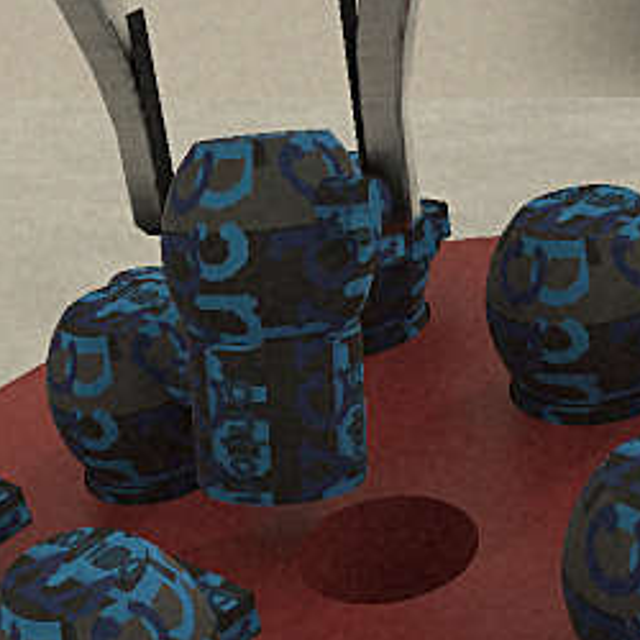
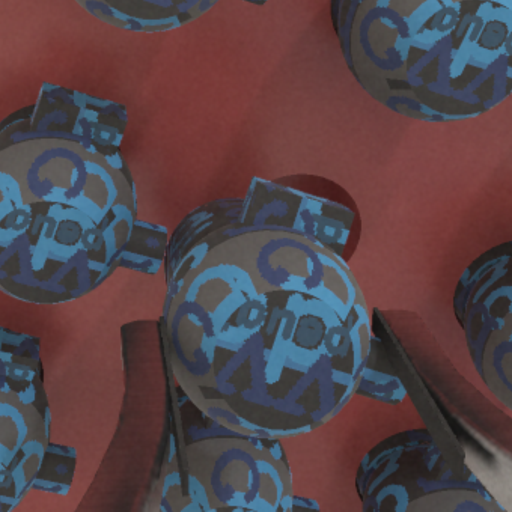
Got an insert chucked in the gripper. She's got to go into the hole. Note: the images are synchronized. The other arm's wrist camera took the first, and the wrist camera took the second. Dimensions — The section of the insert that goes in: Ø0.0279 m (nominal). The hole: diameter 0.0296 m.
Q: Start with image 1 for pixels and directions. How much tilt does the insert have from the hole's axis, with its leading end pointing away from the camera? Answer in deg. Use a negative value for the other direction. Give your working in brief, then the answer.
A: If it were straight, the insert would be seen about 57° from end-on
It's seen about 74° from end-on
Its back end leans 74 - 57 = 17° away from the camera, so its leading end points toward the camera
Final answer: -17
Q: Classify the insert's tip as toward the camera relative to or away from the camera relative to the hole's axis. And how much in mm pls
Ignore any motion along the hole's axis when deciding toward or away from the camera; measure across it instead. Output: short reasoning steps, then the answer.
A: Image 1: leading end at (282, 482), hole at (385, 547)
Image 2: leading end at (229, 262), hole at (295, 233)
Let g be the gap along the axis, d the offset away from image 1's camera, and s the offset to the right in image 1
s ≈ -14.1 mm
In image 1 it looks 13.6 mm out along the axis: 0.81 g + 0.58 d + 0.02 s = 13.6
In image 2 it looks 0.7 mm out along the axis: 0.56 g - 0.82 d - 0.1 s = 0.7
Solving: g = 11.1 mm, d = 8.4 mm
Final answer: 8.4 mm away
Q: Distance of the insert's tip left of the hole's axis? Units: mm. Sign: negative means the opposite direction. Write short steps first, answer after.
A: Leading end at (282, 482), hole at (385, 547)
Gap along the axis ≈ 11.0 mm
Pushed straight in, it lands at (295, 536)
Its miss has a component of 86.4 px left
Scale that way ≈ 6.11 px/mm
Offset = 86.4 / 6.11 = 14.1 mm
Final answer: +14.1
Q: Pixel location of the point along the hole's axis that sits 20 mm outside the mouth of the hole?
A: (365, 445)
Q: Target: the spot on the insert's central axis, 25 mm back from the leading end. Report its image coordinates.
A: (273, 333)
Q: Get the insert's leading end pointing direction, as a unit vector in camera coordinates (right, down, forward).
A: [0.10, 0.96, 0.28]
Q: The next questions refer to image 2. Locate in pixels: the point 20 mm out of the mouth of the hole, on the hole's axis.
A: (317, 286)
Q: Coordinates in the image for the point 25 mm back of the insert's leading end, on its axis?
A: (249, 298)
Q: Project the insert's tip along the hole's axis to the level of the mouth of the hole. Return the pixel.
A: (222, 234)
